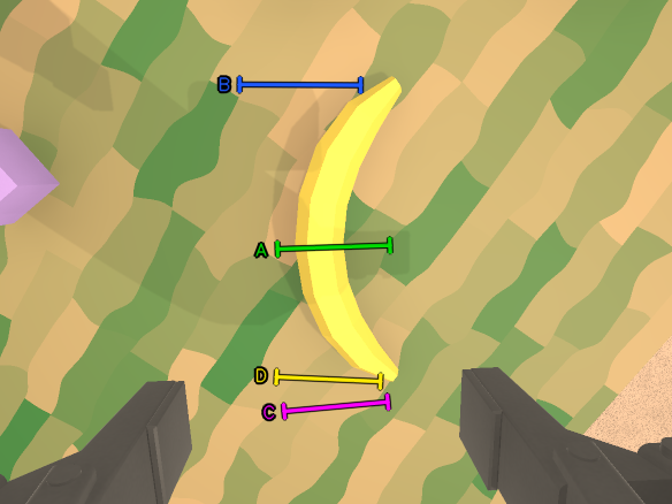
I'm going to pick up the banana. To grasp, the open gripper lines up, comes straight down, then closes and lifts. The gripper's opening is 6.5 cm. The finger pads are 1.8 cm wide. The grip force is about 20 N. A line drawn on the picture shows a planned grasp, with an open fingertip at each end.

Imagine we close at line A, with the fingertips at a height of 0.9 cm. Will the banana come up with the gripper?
Yes.
